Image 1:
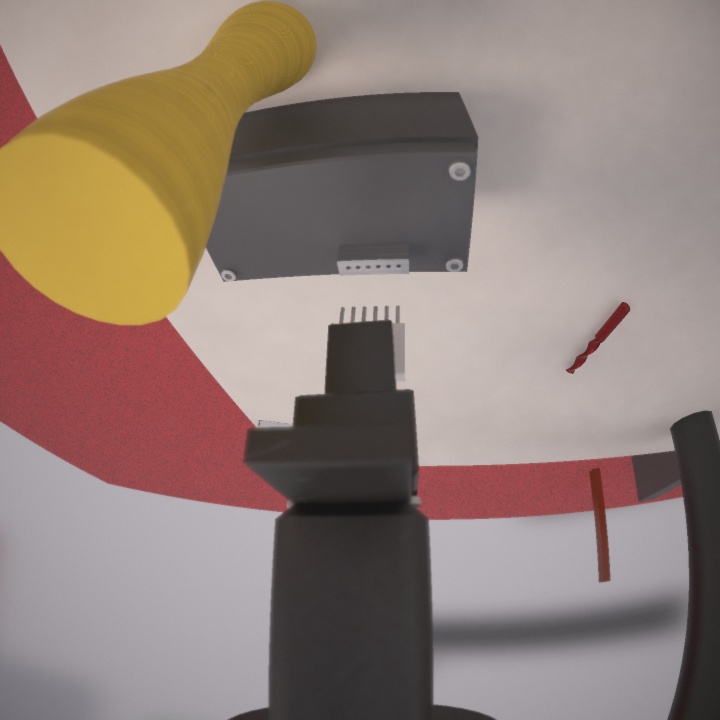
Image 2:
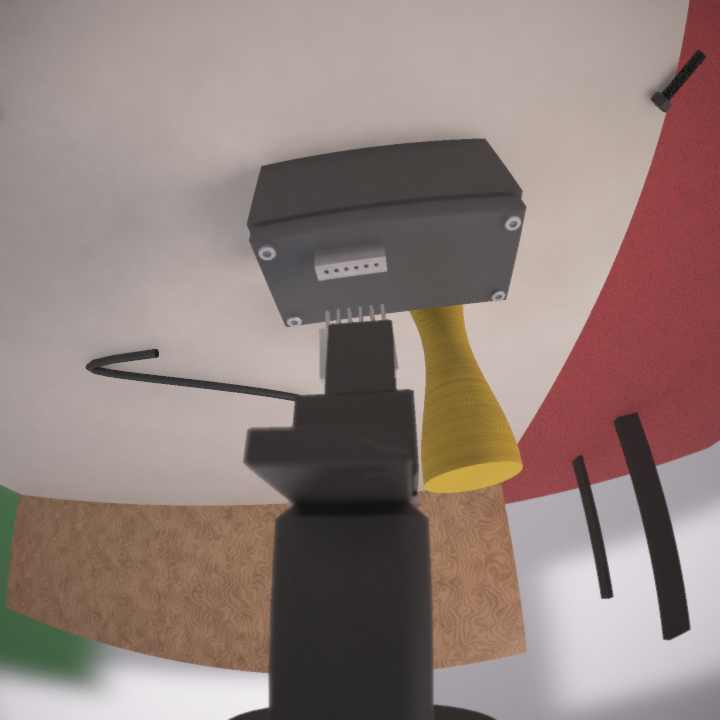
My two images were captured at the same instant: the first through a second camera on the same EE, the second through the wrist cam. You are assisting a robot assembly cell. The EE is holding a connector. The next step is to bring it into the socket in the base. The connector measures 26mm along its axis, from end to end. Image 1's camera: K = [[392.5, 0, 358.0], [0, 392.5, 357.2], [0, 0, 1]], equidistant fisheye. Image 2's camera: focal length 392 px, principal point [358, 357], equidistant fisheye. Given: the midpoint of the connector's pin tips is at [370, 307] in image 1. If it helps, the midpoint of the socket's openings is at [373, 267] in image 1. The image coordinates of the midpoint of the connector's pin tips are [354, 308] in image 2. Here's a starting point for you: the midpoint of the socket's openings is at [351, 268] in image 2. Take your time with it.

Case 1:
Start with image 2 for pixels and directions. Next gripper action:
It's lined up and straight, so guide it straight in.
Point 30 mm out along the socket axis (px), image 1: [368, 337]
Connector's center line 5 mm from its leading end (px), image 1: [369, 319]
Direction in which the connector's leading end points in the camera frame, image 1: [0.07, -0.84, 0.54]
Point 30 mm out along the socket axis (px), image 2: [356, 337]
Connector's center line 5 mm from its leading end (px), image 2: [355, 320]
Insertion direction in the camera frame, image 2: [-0.07, -0.83, 0.56]
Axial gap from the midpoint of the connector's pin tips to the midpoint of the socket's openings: 18 mm
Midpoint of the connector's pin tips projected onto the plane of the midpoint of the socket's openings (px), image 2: [351, 268]
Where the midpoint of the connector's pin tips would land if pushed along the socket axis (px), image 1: [373, 267]
